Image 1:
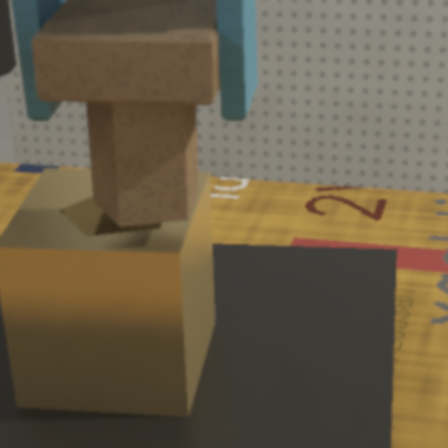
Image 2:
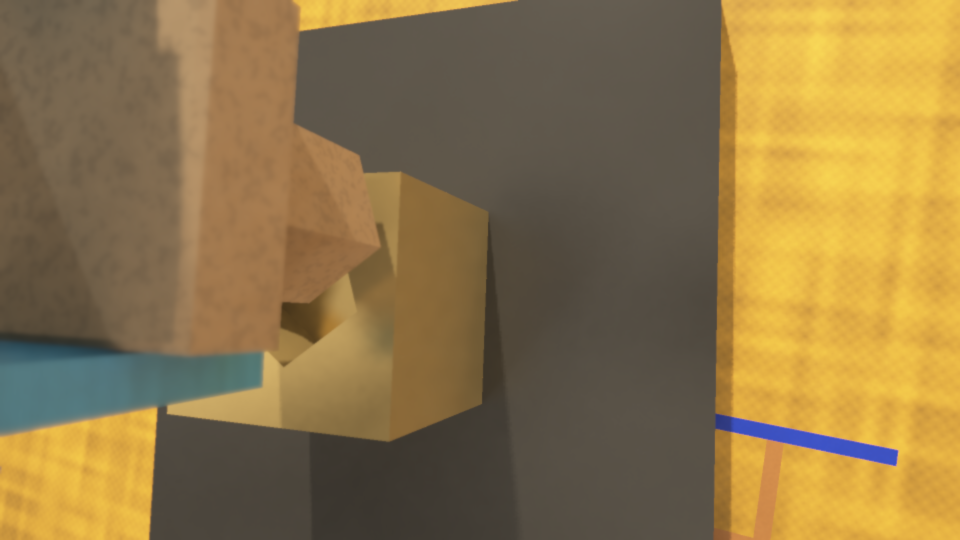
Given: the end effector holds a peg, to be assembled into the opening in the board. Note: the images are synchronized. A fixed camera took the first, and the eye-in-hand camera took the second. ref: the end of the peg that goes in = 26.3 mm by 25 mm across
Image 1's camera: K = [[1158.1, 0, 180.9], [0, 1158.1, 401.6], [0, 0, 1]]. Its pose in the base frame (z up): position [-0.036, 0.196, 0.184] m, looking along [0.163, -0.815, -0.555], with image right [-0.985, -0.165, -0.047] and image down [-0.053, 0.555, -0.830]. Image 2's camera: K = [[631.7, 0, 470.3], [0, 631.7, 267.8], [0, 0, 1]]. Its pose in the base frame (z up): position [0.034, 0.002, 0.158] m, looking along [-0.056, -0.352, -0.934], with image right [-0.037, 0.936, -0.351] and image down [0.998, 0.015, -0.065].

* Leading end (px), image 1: [148, 204]
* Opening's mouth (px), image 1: [117, 211]
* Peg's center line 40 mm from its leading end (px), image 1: [140, 40]
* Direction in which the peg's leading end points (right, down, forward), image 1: [0.03, 0.83, 0.56]
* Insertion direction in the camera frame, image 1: [0.05, 0.83, 0.56]
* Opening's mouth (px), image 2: [288, 282]
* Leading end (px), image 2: [313, 222]
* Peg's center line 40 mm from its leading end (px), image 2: [105, 167]
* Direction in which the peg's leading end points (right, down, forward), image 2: [0.35, 0.08, 0.93]
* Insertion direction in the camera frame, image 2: [0.35, 0.07, 0.93]
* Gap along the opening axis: 6.7 mm
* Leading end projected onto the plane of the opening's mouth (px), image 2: [335, 227]
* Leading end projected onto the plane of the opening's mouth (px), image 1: [149, 229]

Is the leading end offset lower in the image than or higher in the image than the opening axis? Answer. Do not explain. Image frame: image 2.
Higher

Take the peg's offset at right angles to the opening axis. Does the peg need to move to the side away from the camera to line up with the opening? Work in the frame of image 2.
Yes

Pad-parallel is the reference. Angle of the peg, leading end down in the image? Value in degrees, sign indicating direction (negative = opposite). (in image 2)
2

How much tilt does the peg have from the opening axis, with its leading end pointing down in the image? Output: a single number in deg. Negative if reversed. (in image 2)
1

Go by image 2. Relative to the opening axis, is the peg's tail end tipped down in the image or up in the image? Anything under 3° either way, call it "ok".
ok

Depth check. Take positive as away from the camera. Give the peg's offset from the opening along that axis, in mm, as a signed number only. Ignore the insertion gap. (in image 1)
-11.7

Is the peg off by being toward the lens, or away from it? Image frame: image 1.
Toward the lens, 11.7 mm.
